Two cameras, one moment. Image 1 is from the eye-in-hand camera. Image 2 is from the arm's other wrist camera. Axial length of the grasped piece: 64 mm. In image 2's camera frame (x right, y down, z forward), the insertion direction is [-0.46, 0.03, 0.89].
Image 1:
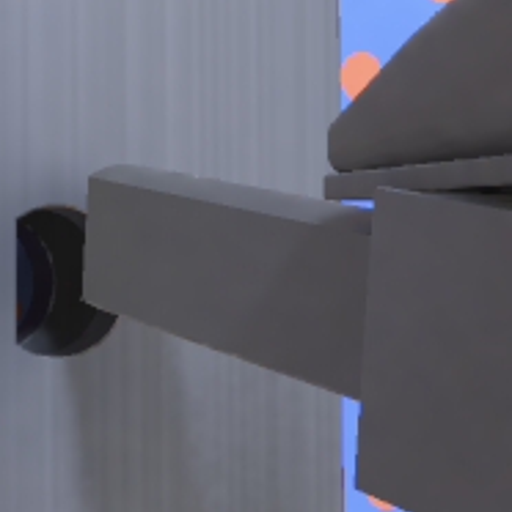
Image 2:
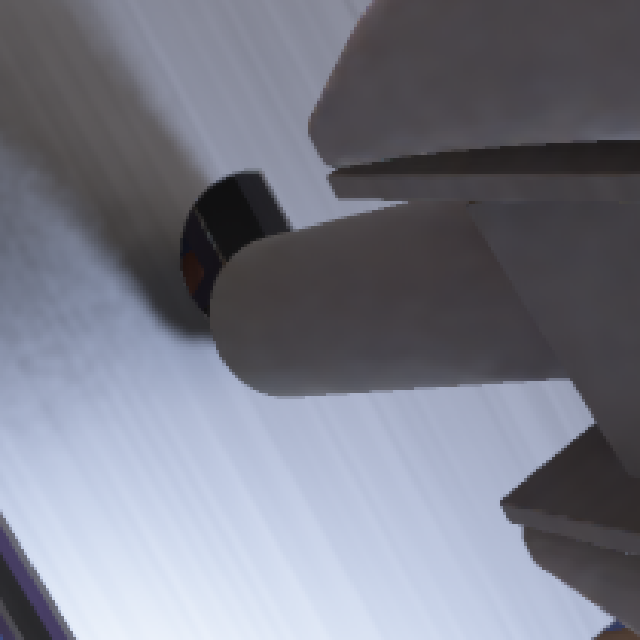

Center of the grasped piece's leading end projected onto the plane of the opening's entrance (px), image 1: [91, 238]

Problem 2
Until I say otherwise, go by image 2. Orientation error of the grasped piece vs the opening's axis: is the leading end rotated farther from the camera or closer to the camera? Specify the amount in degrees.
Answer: Farther, 5°

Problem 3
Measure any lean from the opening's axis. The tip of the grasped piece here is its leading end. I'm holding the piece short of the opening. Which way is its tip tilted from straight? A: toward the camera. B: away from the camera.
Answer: B
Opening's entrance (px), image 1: [58, 281]

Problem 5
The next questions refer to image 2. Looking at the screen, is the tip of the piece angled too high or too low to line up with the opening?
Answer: Too low

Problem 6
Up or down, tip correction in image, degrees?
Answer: Up 7°
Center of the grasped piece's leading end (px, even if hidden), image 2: [280, 316]

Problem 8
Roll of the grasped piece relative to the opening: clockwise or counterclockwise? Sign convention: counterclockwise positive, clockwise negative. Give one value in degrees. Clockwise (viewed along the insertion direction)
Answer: 0
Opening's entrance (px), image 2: [254, 252]
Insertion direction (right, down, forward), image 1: [-0.46, 0.03, 0.89]
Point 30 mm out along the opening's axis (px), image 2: [499, 267]
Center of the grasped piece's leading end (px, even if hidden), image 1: [119, 237]
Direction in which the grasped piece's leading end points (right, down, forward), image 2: [-0.39, 0.15, 0.91]
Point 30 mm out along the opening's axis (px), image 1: [256, 278]
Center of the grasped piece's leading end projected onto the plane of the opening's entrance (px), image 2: [246, 312]
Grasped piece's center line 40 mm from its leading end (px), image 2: [604, 265]
